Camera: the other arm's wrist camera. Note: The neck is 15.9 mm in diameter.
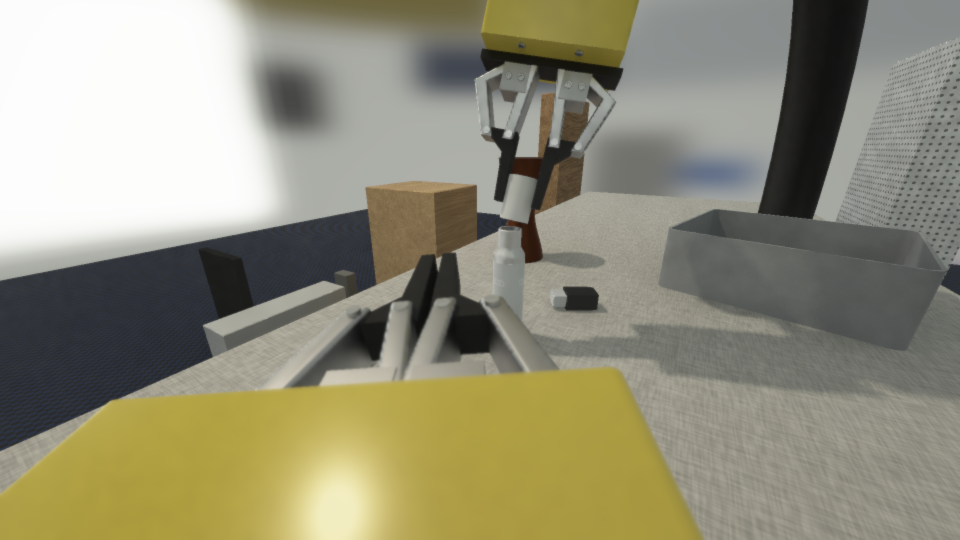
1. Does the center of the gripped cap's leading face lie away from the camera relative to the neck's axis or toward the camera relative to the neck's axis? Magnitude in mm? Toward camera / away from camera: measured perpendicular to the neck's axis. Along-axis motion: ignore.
Unclear from this view: probably between 7 mm toward and 7 mm away. A closer look or another angle would help.
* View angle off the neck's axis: 77 degrees
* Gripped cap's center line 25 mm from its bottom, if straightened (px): (514, 183)
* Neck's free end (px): (510, 228)
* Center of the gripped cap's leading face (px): (513, 220)
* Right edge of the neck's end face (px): (521, 228)
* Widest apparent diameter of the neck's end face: 23 px
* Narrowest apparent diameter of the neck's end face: 5 px
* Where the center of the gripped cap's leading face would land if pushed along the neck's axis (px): (513, 227)
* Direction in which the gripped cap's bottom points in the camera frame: [-0.22, 0.96, 0.17]
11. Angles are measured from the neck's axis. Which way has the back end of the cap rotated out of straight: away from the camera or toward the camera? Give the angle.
Away from the camera, 11°
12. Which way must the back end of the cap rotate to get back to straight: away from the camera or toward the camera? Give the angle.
Toward the camera, 11°
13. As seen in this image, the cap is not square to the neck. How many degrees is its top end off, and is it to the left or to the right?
11 degrees, to the right
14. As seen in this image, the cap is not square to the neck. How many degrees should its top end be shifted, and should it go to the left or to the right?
11 degrees, to the left
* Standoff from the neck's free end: 5 mm
